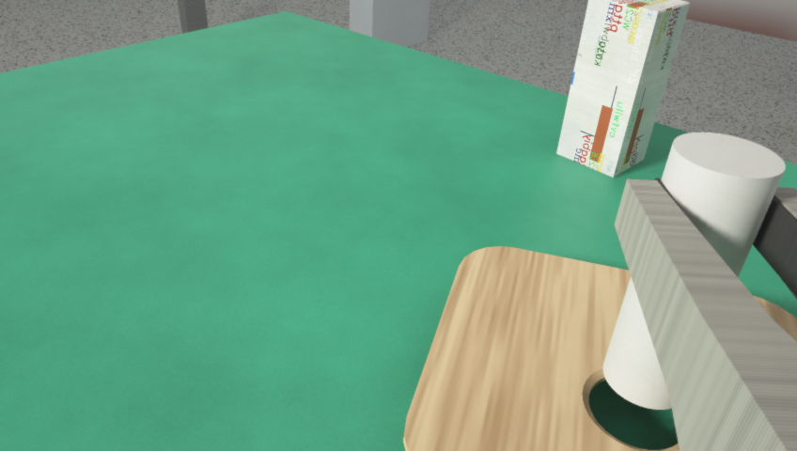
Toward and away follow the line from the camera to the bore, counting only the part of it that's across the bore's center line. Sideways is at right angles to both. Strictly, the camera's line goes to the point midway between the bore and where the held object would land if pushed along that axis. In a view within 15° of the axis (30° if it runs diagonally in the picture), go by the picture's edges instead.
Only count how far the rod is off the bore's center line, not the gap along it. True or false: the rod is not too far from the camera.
False
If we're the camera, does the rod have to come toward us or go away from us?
toward us
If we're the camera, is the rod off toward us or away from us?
away from us
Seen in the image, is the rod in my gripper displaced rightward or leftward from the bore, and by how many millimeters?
Leftward, 1 mm
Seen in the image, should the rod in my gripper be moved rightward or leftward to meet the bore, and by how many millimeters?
Rightward, 1 mm
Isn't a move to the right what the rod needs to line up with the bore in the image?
Yes
